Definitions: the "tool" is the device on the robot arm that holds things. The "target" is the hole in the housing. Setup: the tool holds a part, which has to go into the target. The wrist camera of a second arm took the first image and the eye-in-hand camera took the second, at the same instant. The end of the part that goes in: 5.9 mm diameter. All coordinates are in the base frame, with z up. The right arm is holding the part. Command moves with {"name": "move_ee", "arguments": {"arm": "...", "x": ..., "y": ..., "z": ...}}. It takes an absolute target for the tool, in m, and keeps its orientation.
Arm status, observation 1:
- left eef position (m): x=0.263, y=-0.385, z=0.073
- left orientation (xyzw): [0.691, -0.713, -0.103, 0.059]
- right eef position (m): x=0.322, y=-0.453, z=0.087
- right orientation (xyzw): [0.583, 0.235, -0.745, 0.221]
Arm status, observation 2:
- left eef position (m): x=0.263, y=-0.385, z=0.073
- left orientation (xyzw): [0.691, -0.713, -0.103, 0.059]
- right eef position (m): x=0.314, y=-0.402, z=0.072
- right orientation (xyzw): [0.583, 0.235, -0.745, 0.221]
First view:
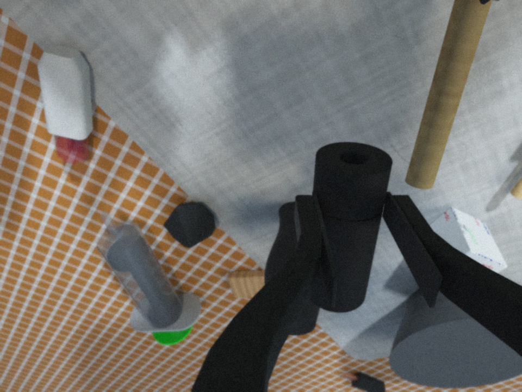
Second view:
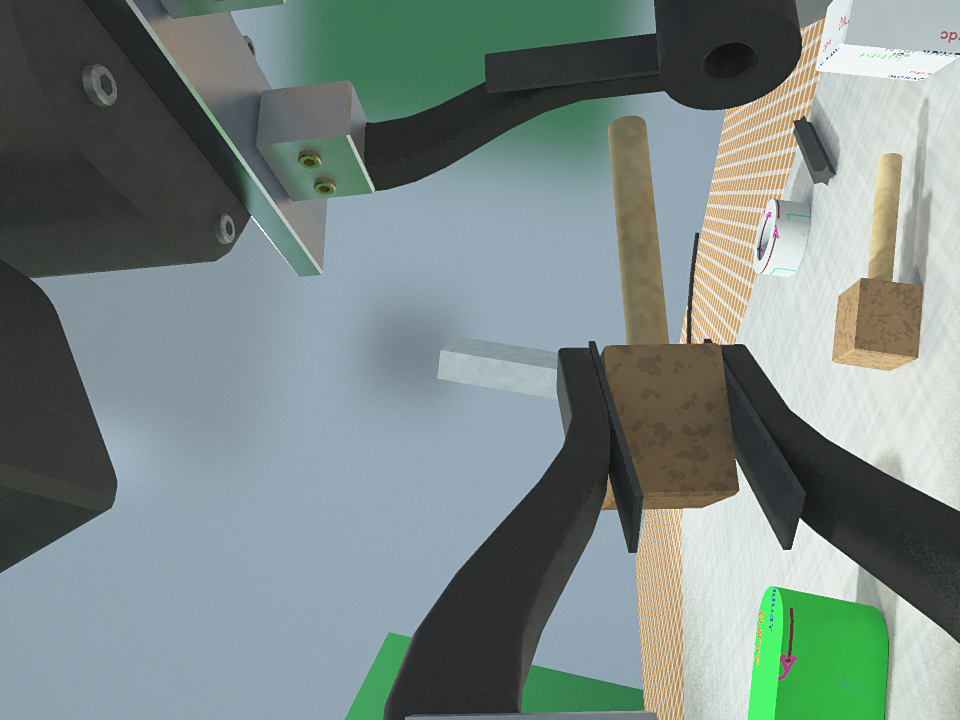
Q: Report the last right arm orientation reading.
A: [0.583, 0.235, -0.745, 0.221]
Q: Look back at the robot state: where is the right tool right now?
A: x=0.314, y=-0.402, z=0.072
